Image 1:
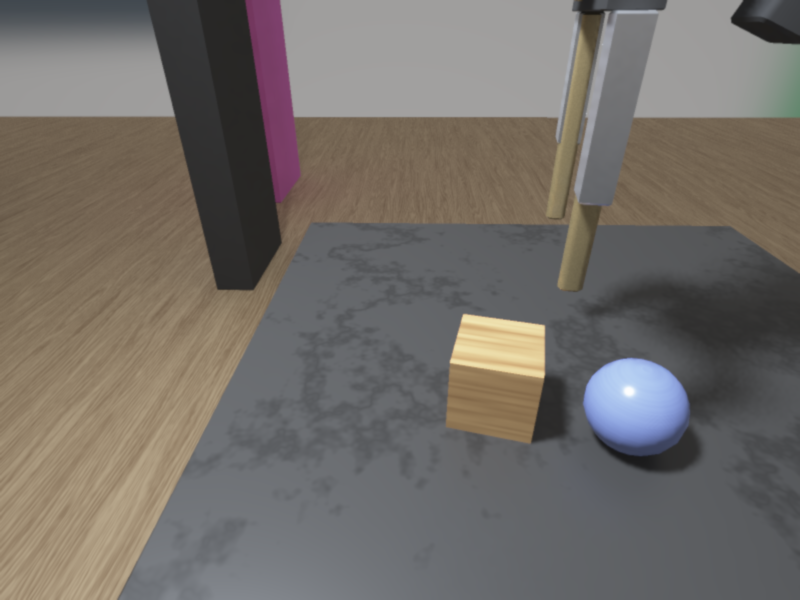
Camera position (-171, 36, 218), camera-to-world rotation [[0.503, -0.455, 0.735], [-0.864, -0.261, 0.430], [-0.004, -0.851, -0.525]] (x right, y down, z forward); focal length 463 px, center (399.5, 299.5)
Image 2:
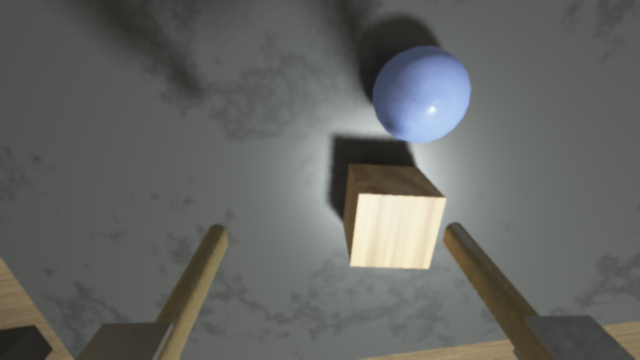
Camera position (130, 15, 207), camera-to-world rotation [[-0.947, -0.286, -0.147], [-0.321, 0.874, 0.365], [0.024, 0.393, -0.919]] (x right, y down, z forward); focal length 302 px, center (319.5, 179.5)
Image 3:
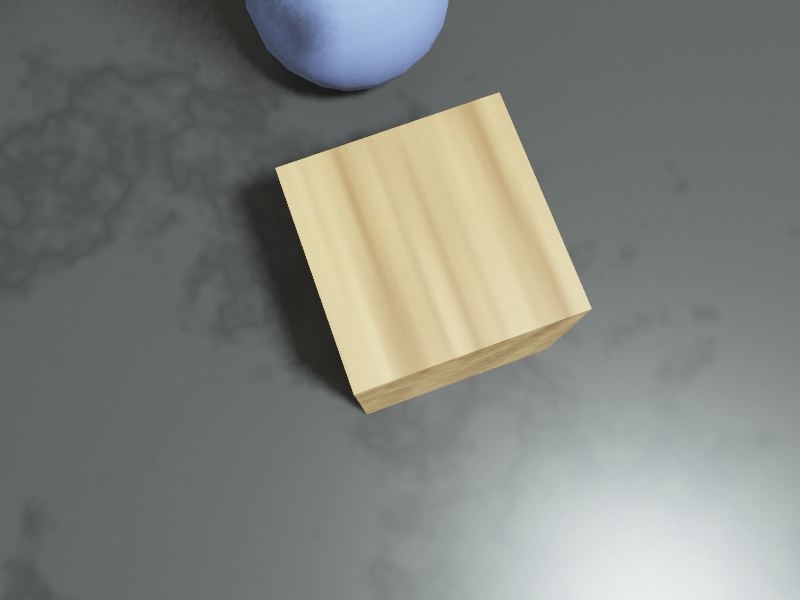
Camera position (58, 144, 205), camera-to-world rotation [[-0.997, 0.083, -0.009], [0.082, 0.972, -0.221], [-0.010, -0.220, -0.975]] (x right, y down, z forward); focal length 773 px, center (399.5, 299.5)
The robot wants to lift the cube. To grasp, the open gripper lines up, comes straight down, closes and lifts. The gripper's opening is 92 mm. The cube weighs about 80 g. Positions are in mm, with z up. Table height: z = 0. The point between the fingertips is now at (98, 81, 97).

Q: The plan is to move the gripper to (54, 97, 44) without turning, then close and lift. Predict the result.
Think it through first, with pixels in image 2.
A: Open fingertips: (314, 225) and (458, 224)
Their height above the table: 44 mm
Way in: clear.
The fingers overlap it by 7 mm from their tips.
Width at the pads: 50 mm
Once gripped, the pads press on it head-on.
Weight: about 80 g
Center of mass: (386, 213), 1 mm horizontally from the middle of where it's gripped
The pads can hold that.
Answer: It's held firmly, and lifts cleanly.
